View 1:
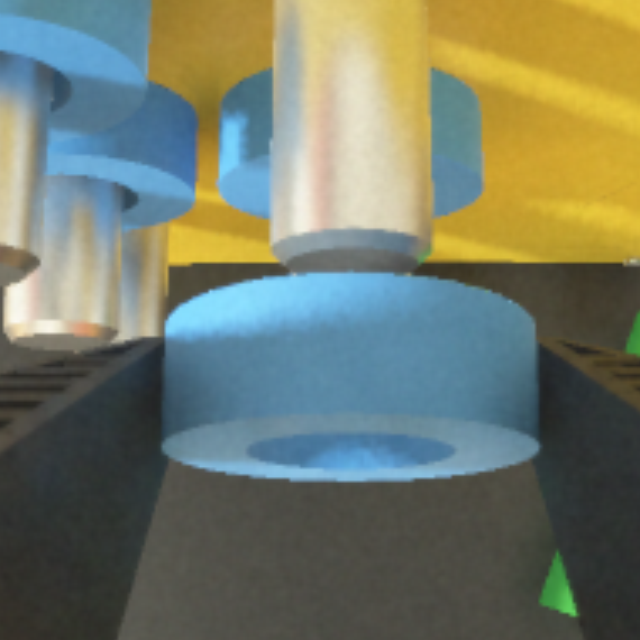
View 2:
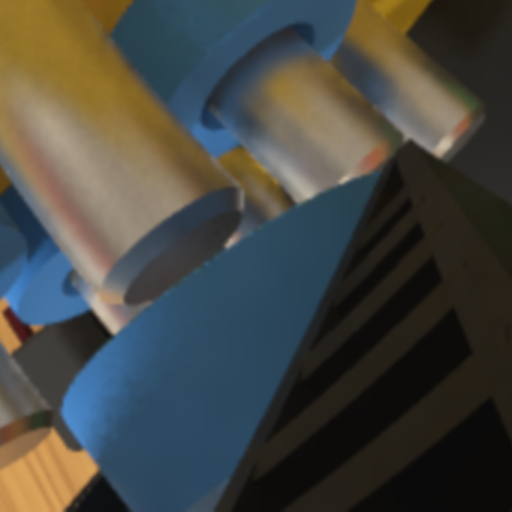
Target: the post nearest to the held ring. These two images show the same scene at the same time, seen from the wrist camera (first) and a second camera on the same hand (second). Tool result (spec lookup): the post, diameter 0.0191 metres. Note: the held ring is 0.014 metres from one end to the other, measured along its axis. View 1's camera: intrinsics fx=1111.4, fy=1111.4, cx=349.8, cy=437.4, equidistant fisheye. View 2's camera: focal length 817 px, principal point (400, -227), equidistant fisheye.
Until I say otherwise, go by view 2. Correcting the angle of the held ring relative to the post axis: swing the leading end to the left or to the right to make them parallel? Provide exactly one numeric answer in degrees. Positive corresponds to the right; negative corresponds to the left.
-3

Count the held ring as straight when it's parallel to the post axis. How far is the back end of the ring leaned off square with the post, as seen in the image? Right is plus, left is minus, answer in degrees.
-3°

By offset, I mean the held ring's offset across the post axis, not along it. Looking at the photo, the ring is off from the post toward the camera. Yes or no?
No

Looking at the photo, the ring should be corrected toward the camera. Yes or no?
Yes

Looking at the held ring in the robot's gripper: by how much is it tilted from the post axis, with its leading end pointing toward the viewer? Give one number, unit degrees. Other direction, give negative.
-4

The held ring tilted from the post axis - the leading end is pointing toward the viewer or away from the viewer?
away
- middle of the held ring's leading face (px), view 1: (350, 332)
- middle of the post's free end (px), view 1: (352, 265)
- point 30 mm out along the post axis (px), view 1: (353, 523)
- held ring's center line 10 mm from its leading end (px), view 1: (350, 415)
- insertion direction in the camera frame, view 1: [-0.01, -1.00, 0.09]
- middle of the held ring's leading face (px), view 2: (244, 310)
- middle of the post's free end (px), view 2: (184, 259)
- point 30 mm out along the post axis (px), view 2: (401, 472)
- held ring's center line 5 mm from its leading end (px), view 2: (276, 347)
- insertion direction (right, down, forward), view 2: [-0.72, -0.53, 0.45]
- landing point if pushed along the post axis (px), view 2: (195, 256)
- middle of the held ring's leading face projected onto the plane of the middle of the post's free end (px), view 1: (350, 269)

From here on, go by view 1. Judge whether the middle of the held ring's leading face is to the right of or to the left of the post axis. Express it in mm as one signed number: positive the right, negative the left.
0
